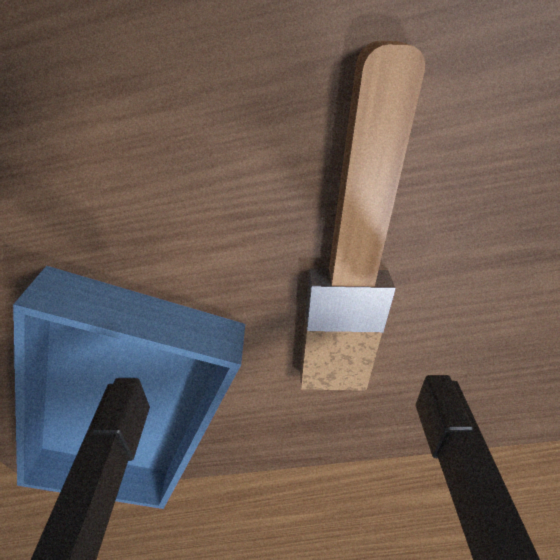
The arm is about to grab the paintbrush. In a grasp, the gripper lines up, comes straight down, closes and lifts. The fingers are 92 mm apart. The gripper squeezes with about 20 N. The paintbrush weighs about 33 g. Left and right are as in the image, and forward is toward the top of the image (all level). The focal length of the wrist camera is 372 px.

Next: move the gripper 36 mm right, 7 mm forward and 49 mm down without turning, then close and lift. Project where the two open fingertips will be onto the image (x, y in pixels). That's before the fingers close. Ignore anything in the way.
(258, 286) and (472, 284)

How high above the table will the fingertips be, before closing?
9 mm

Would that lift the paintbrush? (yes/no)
yes

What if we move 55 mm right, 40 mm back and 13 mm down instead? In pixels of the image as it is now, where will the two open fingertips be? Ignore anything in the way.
(302, 422) and (517, 420)

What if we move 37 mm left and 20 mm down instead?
(64, 347) and (306, 345)

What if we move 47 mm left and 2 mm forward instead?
(2, 390) and (278, 388)

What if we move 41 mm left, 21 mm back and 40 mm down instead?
(90, 345) and (292, 344)

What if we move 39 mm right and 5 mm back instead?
(262, 401) and (530, 398)

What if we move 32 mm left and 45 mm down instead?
(101, 304) and (314, 302)
